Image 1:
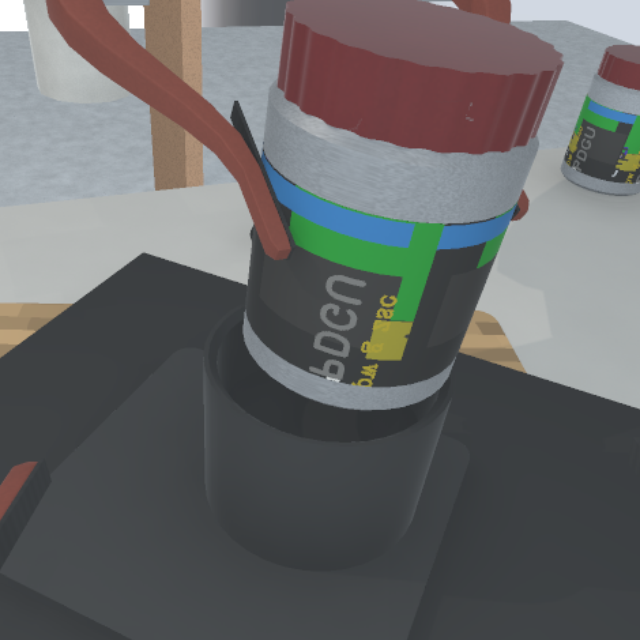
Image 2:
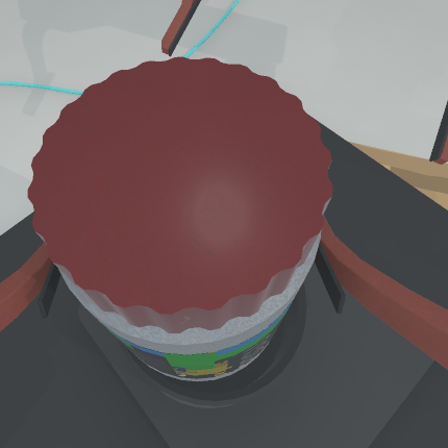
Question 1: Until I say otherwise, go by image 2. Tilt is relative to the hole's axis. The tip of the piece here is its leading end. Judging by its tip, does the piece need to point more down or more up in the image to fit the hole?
up
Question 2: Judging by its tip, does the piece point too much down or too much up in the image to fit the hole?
down
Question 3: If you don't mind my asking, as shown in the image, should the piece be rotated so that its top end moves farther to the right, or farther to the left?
Its top end should move 3° farther to the right.
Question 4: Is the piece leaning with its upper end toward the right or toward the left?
Its upper end is leaning toward the left.
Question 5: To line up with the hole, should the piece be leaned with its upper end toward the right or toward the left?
Its upper end should be leaned toward the right.
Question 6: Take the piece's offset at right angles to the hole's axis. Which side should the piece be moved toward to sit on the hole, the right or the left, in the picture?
right
